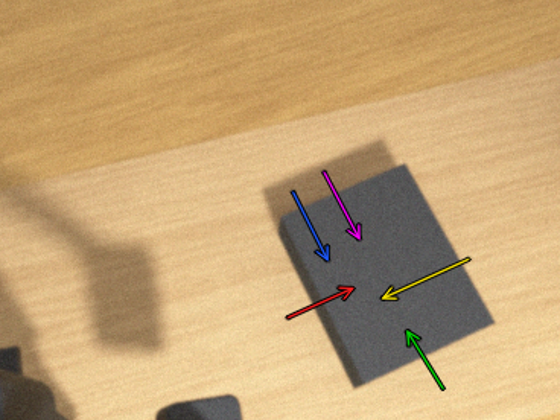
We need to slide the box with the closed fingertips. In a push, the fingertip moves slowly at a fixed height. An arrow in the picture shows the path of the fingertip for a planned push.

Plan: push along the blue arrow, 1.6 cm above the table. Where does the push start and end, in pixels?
From (293, 192) to (327, 259)

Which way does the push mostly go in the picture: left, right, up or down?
down

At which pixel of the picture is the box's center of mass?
(379, 275)

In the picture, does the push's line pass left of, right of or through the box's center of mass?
Left of it

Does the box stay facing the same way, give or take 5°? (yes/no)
no
